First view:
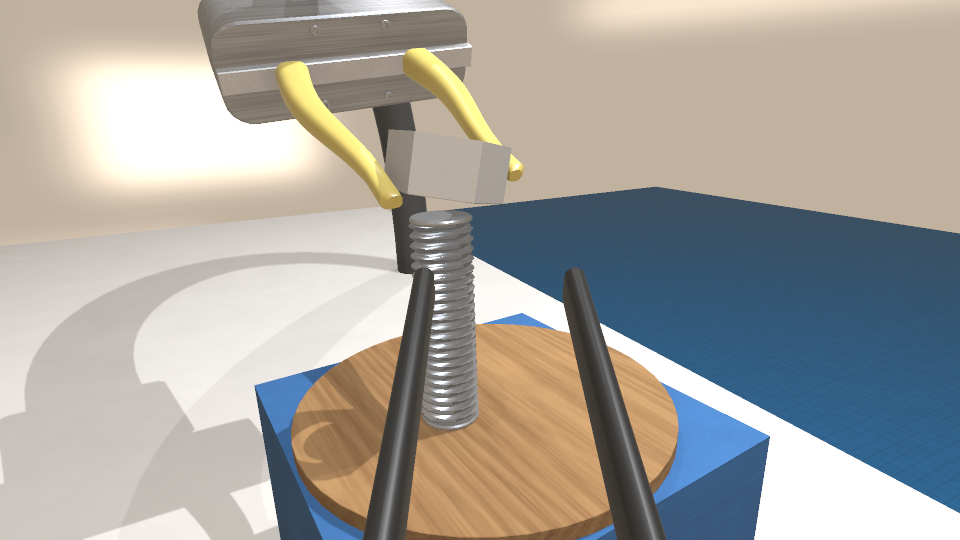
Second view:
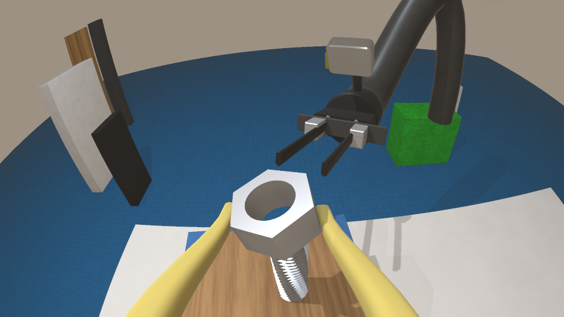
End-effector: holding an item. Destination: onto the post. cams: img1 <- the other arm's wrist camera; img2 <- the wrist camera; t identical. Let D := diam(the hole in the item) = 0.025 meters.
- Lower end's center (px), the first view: x=443, y=195
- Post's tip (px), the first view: x=440, y=215
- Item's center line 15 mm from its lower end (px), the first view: x=448, y=153
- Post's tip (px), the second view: x=286, y=230
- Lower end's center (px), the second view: x=281, y=224
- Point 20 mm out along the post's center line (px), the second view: x=283, y=206
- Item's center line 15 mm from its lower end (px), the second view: x=273, y=206
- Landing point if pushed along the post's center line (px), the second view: x=282, y=232
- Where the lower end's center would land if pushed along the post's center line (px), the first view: x=444, y=214
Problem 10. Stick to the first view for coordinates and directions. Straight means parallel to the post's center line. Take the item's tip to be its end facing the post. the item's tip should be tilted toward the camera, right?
no
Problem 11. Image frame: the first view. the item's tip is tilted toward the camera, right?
yes
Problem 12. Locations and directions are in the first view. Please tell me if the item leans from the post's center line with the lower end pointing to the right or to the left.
Left
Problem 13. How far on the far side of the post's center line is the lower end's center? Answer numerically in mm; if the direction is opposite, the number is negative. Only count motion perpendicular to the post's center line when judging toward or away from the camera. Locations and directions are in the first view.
1.9
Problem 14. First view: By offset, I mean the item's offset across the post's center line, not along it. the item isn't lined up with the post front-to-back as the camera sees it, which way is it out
back, away from the camera
